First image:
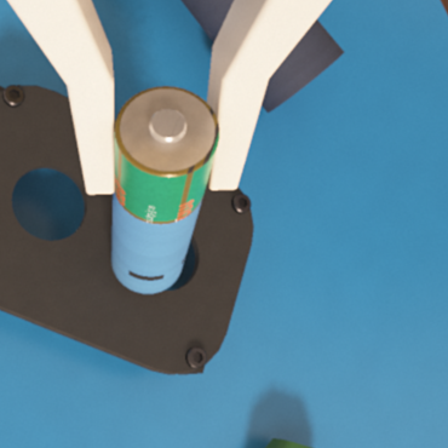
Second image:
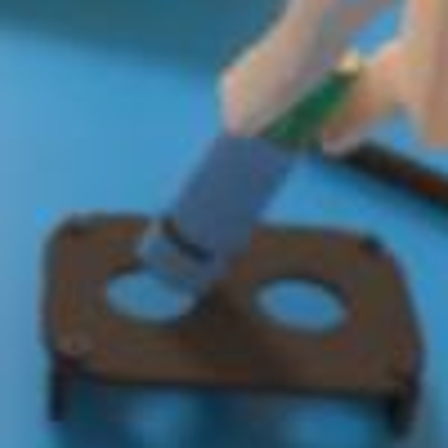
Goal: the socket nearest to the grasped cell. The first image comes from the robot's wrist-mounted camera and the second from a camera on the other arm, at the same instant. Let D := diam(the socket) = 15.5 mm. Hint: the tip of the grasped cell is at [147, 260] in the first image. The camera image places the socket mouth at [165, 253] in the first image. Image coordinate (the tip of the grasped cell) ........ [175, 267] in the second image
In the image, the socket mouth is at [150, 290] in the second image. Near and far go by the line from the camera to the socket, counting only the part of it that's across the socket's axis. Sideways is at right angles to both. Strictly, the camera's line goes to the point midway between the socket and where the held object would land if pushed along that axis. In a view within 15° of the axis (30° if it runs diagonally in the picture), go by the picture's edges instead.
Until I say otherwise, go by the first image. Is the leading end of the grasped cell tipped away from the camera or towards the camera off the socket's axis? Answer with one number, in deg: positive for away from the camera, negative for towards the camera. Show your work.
Leading end at [147, 260]
50 mm back along its center line: [167, 128]
If it were straight, that would be at [286, 193]
The difference has a component of 64.0 px towards the camera
At about 6.3 px/mm, that's 64.0 / 6.3 = 10.2 mm
Its back end leans asin(10.2 / 50) = 12° that way, so its leading end points away from the camera
So: 12
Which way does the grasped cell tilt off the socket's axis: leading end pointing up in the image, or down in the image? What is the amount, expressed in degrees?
17° down
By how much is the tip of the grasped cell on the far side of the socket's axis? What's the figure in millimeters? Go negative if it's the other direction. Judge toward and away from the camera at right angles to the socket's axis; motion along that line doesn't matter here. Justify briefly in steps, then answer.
The first image: leading end at [147, 260], socket at [165, 253]
The second image: leading end at [175, 267], socket at [150, 290]
Let g be the gap along the axis, d the offset away from the first image's camera, and s the offset downward in the first image
s ≈ -0.4 mm
In the first image it looks -3.9 mm out along the axis: 0.44 g + 0.9 d = -3.9
In the second image it looks 4.6 mm out along the axis: 0.8 g - 0.48 d + 0.36 s = 4.6
Solving: g = 2.6 mm, d = -5.6 mm
So: -5.6
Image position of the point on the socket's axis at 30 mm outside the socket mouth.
[236, 219]
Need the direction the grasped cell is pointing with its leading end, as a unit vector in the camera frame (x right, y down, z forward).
[0.01, 0.38, 0.92]
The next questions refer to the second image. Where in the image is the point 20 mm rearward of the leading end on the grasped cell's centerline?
[231, 183]
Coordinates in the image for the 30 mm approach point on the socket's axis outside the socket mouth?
[170, 142]
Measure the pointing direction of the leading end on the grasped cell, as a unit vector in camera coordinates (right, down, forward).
[-0.41, 0.69, 0.60]
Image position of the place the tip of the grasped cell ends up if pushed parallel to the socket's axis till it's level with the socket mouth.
[173, 278]
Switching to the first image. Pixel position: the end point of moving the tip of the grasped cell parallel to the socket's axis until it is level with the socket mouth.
[142, 262]
